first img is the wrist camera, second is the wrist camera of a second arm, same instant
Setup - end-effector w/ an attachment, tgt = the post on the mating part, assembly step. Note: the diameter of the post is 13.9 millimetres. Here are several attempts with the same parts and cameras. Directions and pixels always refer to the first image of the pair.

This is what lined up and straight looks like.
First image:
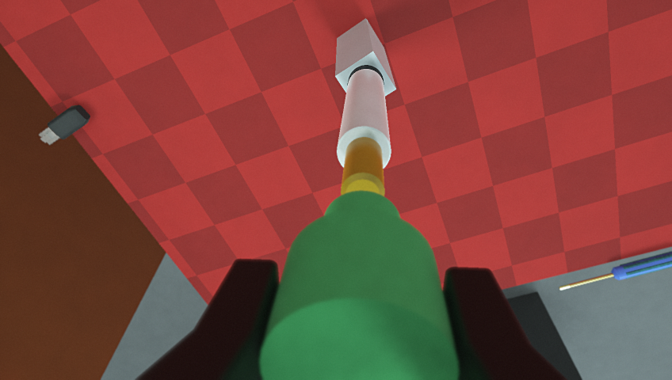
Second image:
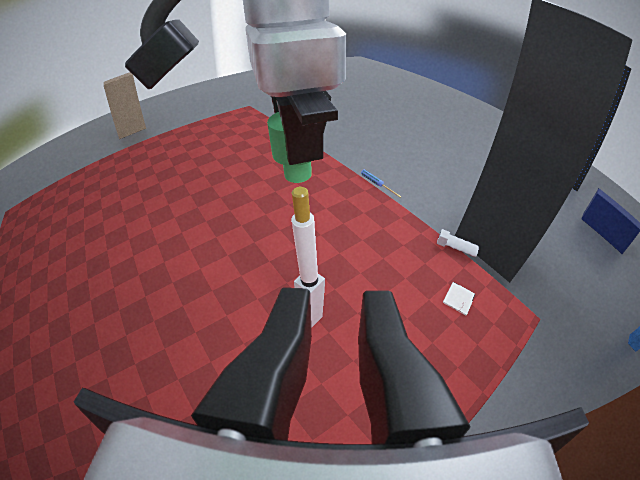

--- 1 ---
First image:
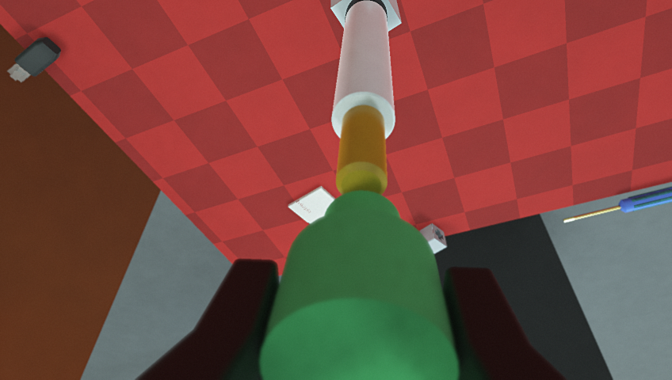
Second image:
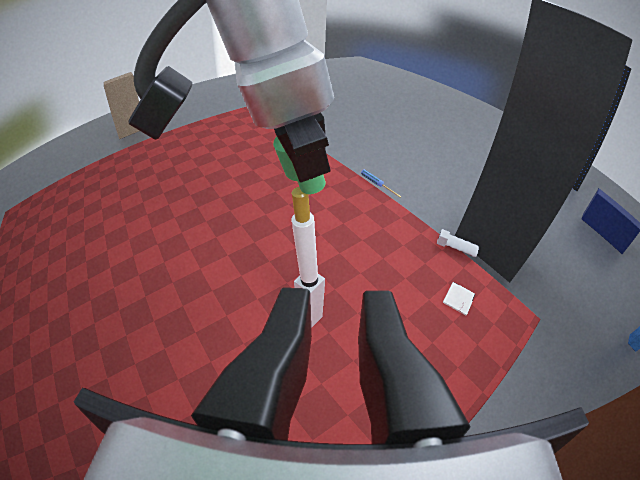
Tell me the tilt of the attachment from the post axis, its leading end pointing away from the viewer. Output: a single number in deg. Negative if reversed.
12
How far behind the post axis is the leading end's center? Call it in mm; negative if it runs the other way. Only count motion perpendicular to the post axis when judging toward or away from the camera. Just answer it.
11
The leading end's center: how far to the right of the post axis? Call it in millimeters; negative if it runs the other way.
0
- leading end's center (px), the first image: [361, 224]
